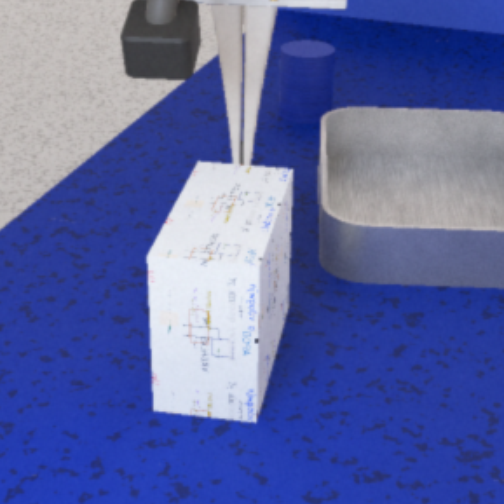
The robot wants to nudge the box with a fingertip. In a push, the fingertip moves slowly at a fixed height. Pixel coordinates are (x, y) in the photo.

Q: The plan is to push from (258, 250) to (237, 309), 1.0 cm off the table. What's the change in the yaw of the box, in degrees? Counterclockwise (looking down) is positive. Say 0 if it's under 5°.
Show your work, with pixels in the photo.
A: In the photo, it goes mostly down.
The center of mass is at (225, 285). Projected to the push's height, it's at (225, 340).
The push's line passes through the center of mass.
Pushing down, through the center of mass, slides it with almost no turn.
Answer: 0
